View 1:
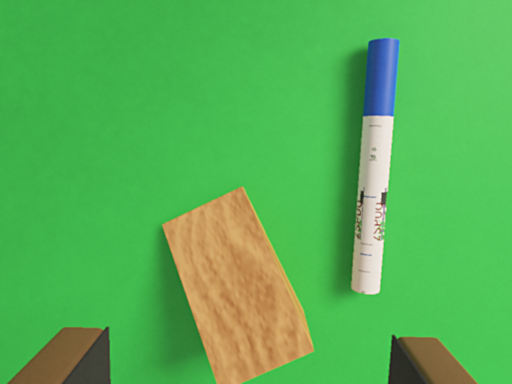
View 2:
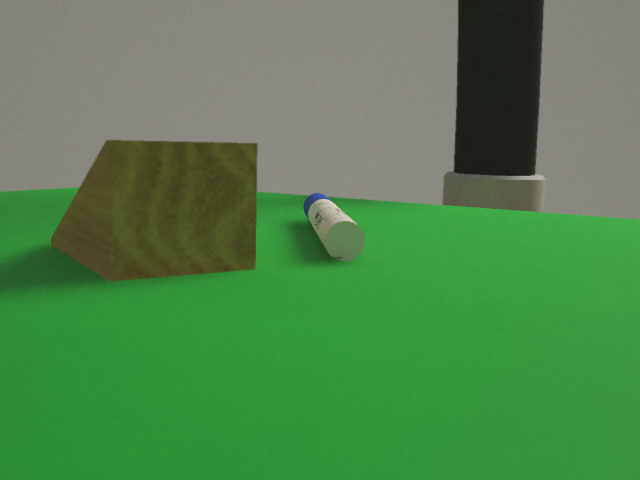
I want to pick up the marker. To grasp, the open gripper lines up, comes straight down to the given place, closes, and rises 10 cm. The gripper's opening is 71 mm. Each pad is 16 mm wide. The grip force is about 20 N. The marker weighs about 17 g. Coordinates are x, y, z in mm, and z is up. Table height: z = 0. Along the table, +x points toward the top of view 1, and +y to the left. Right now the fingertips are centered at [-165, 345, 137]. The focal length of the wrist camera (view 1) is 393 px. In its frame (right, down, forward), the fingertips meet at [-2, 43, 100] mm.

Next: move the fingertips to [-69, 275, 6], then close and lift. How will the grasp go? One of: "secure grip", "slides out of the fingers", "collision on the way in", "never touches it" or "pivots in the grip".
secure grip

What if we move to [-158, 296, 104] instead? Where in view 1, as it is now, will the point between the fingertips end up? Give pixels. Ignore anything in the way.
[399, 285]

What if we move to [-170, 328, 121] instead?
[308, 345]

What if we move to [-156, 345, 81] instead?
[252, 258]

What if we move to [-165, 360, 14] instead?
[227, 235]

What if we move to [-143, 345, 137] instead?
[249, 276]
